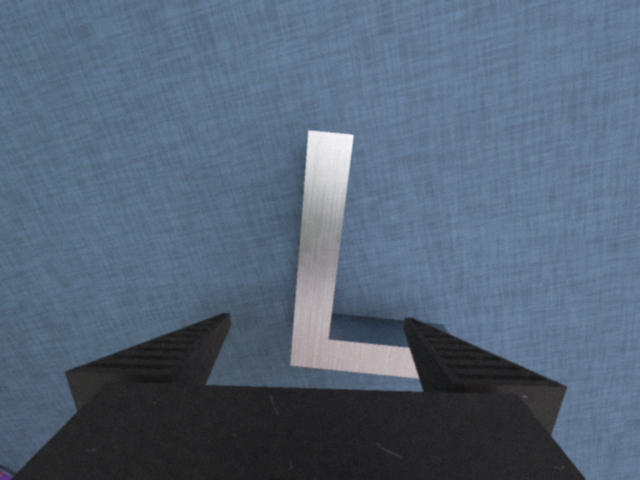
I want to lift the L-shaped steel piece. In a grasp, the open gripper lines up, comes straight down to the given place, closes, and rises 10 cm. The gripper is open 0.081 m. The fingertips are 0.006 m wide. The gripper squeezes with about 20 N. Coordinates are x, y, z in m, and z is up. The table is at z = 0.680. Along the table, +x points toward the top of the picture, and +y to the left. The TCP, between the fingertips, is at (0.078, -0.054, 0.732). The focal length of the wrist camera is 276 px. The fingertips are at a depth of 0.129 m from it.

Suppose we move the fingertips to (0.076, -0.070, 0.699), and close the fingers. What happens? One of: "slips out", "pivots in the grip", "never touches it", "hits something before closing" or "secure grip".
secure grip

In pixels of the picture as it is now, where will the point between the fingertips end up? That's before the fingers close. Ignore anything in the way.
(345, 293)

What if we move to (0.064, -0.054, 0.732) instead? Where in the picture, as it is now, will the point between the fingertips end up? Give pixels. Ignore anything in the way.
(316, 346)

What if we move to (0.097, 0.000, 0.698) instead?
(223, 256)

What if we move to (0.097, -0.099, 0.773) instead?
(461, 349)

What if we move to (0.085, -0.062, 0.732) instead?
(332, 309)

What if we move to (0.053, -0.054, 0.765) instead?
(313, 429)

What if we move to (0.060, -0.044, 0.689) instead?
(303, 307)

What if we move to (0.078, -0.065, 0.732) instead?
(340, 321)
